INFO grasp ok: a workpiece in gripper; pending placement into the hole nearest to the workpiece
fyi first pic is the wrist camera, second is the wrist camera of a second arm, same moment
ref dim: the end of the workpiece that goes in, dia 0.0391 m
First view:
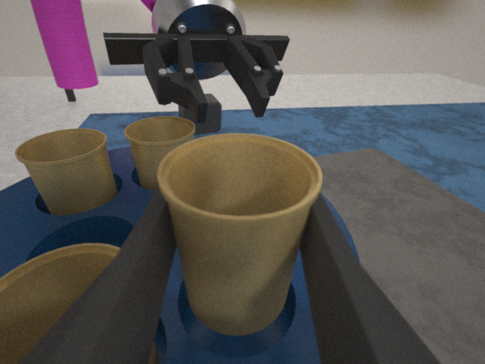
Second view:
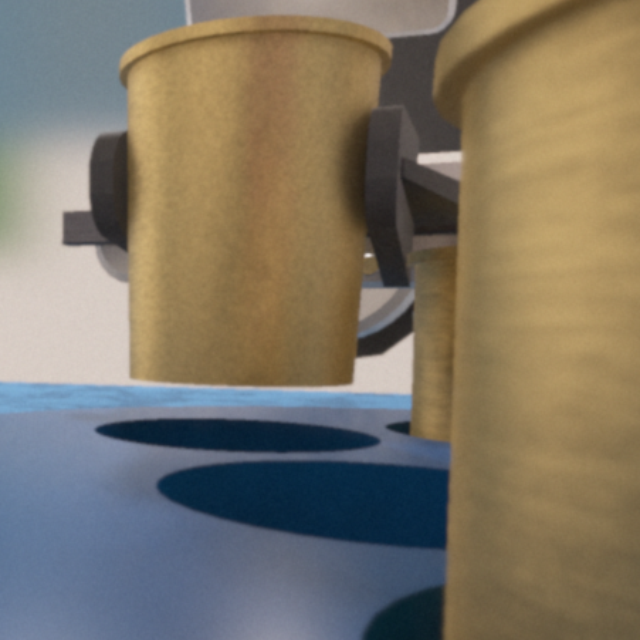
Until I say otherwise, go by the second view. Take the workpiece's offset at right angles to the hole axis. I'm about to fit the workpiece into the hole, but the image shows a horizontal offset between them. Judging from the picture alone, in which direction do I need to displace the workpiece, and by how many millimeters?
Left, 1 mm.

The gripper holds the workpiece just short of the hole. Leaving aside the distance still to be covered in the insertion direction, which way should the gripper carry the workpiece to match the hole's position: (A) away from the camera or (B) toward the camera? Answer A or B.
B

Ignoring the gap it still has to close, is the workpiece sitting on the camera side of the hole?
No
